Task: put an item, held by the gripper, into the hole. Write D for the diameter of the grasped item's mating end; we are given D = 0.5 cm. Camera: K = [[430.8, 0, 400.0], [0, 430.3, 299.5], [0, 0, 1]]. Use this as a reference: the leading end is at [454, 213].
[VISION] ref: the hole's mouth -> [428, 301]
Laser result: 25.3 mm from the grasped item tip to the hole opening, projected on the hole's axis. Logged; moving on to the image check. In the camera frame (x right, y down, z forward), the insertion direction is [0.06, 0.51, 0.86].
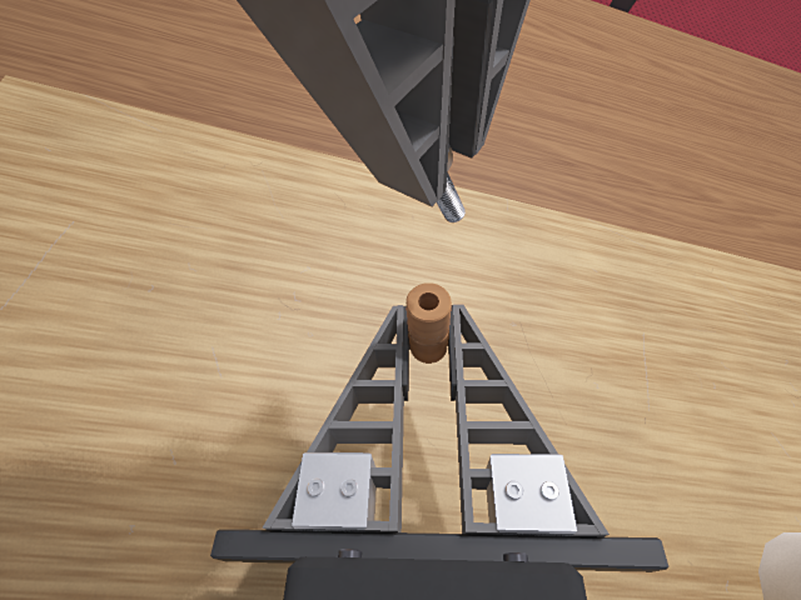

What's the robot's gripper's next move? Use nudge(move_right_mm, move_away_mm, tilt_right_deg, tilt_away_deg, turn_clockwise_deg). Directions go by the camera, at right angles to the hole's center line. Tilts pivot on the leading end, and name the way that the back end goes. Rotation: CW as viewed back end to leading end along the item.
nudge(-5.6, -8.4, 18, 10, 0)
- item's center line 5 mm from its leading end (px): [448, 201]
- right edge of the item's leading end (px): [465, 212]
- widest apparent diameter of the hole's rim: 21 px
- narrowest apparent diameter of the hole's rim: 18 px
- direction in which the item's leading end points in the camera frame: [0.37, 0.36, 0.86]
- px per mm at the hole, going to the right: 3.7
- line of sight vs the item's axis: 36 degrees
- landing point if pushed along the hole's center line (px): [450, 276]
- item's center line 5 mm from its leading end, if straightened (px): [456, 198]
